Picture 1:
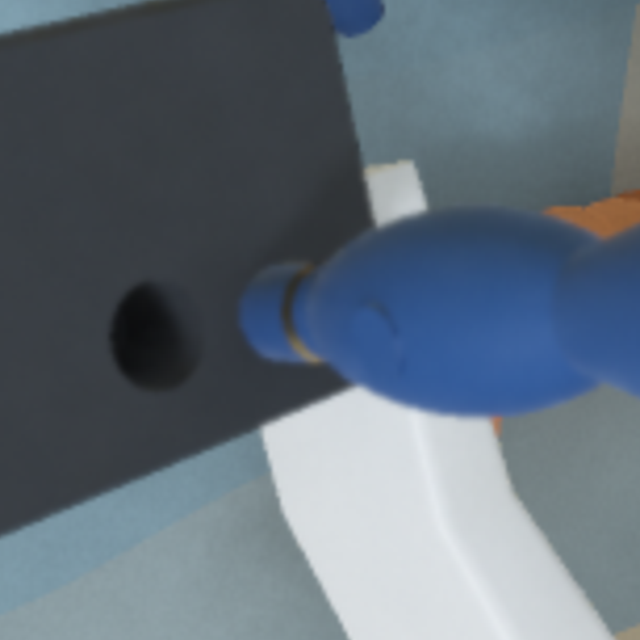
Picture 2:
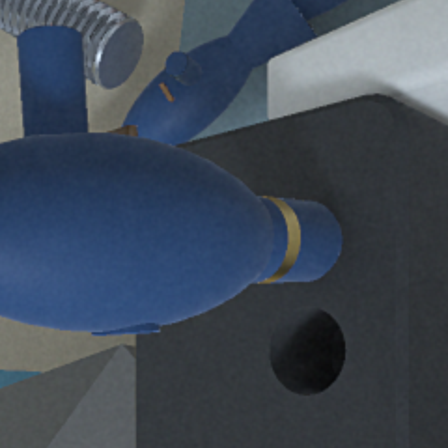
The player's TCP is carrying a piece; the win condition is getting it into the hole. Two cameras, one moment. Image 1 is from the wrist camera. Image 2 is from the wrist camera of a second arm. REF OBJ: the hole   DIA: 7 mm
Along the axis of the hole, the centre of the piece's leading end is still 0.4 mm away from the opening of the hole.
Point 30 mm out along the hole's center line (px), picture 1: (492, 354)
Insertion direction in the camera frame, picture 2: [0.71, 0.00, 0.71]
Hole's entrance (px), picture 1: (158, 335)
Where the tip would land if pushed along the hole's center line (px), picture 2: (317, 242)
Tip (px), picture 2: (314, 241)

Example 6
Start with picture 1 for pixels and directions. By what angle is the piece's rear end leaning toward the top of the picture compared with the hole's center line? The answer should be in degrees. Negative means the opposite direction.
1
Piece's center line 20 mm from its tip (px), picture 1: (457, 311)
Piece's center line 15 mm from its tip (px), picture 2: (180, 237)

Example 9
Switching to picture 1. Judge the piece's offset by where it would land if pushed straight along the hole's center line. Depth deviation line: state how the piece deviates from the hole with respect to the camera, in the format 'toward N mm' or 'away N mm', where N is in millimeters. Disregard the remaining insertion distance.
away 8 mm

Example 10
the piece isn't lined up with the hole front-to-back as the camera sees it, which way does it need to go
forward, toward the camera

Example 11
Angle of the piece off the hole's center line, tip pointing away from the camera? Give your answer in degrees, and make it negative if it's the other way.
6

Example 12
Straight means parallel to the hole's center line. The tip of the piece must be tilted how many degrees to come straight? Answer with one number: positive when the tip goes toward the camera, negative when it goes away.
+6°
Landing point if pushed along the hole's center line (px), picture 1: (269, 312)
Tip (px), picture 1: (272, 312)
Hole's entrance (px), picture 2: (306, 351)
